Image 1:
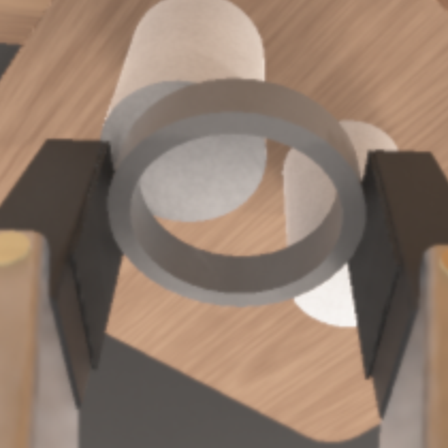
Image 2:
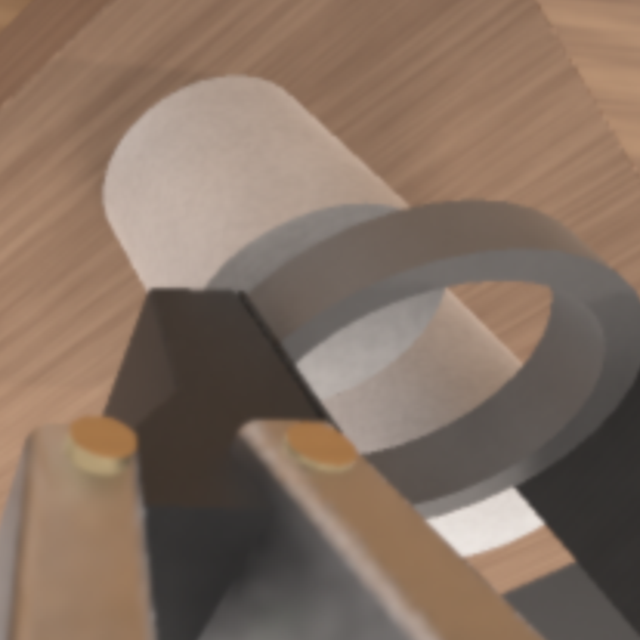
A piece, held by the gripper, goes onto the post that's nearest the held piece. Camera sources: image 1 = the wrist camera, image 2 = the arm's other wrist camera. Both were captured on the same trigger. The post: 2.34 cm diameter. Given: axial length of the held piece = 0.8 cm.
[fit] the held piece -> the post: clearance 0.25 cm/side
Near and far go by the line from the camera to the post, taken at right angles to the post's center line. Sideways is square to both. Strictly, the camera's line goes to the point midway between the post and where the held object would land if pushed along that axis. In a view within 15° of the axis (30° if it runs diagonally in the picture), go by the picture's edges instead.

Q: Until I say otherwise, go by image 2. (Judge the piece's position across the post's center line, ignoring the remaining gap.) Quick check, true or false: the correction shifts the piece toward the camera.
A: True
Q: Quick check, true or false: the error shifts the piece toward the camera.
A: False
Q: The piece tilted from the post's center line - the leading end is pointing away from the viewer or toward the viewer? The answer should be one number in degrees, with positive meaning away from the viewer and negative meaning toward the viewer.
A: -0.9
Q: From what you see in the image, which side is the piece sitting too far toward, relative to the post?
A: The right
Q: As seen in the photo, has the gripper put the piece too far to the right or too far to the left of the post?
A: It has put it too far to the right.
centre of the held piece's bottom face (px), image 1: (238, 185)
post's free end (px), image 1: (183, 157)
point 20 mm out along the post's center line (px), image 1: (168, 252)
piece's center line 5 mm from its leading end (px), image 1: (236, 208)
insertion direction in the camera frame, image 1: [0.02, -0.67, 0.74]
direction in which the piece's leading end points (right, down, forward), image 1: [0.04, -0.70, 0.71]
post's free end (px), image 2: (311, 314)
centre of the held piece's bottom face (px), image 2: (380, 355)
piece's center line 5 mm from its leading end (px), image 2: (403, 388)
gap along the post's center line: 1.2 mm
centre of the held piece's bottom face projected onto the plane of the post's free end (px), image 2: (374, 348)
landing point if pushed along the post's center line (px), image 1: (238, 180)
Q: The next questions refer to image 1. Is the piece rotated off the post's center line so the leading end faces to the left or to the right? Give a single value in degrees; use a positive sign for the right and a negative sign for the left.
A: 0.8
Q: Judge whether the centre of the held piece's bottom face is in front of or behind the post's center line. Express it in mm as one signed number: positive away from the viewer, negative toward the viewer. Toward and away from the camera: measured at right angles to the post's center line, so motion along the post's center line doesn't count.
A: 3.1
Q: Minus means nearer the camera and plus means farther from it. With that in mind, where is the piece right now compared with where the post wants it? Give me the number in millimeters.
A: +3.1 mm
